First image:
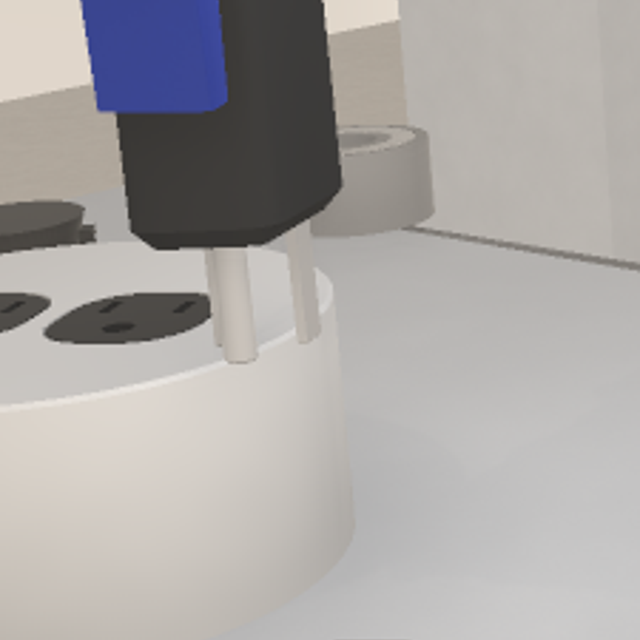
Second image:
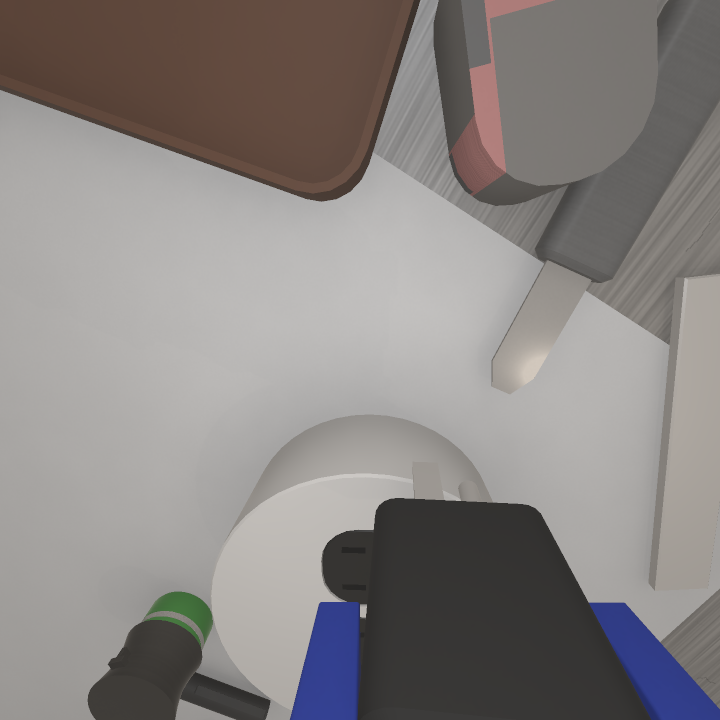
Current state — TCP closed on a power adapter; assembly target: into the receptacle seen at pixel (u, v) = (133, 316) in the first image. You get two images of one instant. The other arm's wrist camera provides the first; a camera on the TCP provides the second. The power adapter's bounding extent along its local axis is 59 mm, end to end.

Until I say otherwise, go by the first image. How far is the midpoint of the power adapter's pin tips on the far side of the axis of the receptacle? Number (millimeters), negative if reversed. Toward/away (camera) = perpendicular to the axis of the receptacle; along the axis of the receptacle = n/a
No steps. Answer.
-28.3
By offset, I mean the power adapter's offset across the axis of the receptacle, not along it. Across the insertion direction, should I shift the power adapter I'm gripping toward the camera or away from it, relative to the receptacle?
I should shift it away from the camera.
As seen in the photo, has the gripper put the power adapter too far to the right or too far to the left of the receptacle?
It has put it too far to the right.
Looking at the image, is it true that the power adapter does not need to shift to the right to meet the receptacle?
Yes
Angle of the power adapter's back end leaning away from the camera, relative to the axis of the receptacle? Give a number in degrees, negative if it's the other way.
3
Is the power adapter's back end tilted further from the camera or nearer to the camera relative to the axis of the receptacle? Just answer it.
Further
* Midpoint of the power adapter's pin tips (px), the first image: (256, 350)
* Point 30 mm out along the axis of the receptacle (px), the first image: (111, 128)
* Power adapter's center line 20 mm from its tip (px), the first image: (240, 212)
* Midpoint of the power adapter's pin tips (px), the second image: (444, 486)
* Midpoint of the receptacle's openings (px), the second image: (371, 569)
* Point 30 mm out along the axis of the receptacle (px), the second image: (368, 686)
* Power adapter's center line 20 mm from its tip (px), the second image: (455, 544)
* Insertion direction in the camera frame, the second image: [0.05, -0.26, 0.96]
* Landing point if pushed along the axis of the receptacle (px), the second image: (443, 484)
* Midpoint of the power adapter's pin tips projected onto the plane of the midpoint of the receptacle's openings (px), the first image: (256, 354)
